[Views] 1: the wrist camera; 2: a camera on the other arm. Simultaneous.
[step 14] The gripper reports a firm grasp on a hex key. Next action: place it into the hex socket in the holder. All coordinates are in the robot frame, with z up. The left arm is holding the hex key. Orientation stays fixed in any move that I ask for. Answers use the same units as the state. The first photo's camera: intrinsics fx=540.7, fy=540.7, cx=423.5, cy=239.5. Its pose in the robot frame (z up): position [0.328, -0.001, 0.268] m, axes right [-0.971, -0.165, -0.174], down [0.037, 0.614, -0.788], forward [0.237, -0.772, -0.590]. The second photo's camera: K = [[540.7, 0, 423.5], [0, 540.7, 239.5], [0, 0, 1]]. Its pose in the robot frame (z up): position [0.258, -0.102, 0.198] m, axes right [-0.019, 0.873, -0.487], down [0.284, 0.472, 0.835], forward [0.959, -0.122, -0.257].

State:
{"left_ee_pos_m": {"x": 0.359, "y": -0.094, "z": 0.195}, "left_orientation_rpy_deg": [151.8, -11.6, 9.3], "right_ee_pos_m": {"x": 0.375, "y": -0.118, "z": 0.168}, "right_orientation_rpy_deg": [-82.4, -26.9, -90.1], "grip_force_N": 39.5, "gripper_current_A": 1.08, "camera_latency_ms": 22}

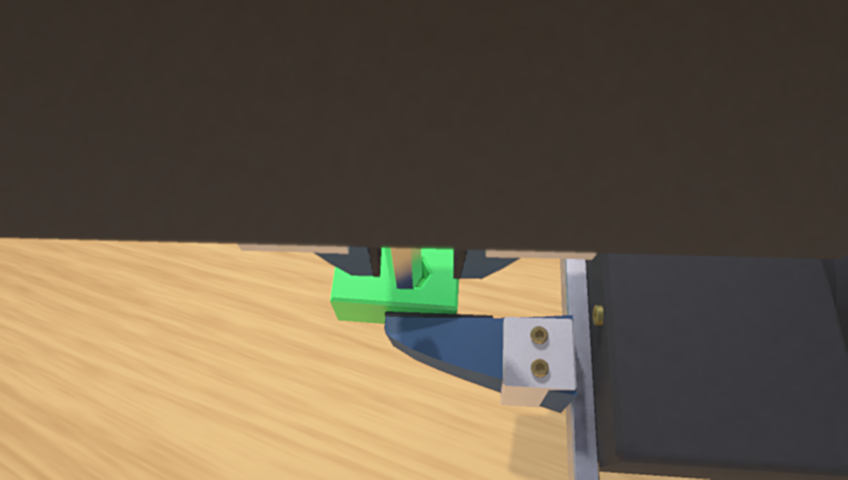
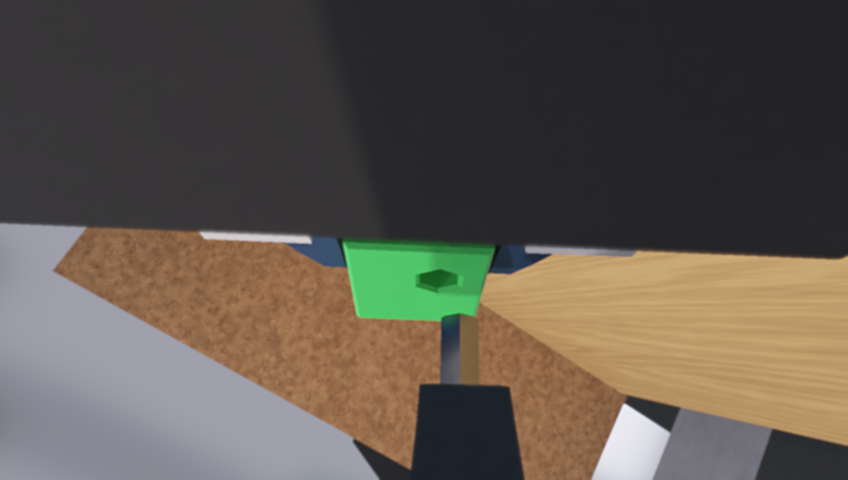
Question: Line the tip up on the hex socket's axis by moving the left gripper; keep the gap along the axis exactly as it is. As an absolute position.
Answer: {"x": 0.357, "y": -0.098, "z": 0.197}
